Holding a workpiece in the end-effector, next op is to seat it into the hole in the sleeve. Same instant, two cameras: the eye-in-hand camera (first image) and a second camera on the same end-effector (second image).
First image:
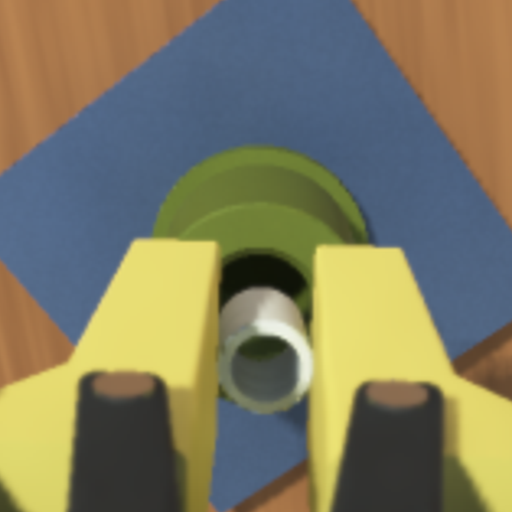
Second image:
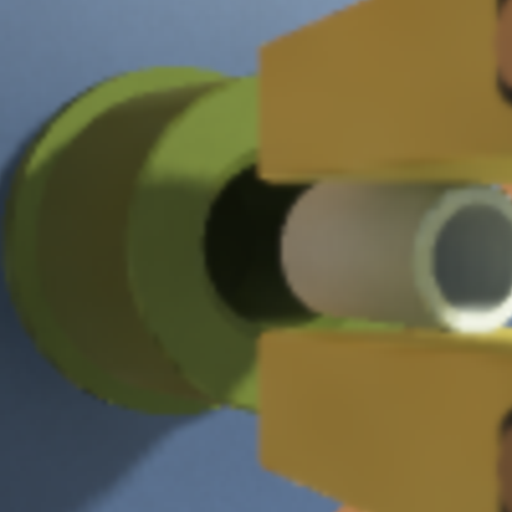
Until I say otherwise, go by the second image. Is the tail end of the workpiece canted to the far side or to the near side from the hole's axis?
Far side
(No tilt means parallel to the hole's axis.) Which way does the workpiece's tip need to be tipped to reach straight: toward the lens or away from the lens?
Away from the lens, by 6°.
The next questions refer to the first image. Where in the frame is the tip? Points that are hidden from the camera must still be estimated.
(260, 330)
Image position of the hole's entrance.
(259, 308)
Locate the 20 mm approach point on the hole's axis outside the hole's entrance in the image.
(258, 369)
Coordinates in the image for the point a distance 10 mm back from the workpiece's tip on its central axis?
(263, 352)
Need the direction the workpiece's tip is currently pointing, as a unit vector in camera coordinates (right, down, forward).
[-0.04, -0.26, 0.96]
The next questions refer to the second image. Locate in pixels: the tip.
(340, 247)
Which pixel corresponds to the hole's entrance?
(288, 243)
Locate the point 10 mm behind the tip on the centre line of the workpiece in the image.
(421, 254)
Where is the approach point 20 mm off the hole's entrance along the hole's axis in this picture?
(417, 247)
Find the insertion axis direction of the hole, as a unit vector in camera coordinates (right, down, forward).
[-0.43, 0.01, 0.90]
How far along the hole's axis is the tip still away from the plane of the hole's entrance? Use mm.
8.3 mm
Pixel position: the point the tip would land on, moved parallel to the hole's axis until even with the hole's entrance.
(290, 246)
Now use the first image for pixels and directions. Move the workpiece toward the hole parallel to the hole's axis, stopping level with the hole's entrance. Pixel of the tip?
(260, 307)
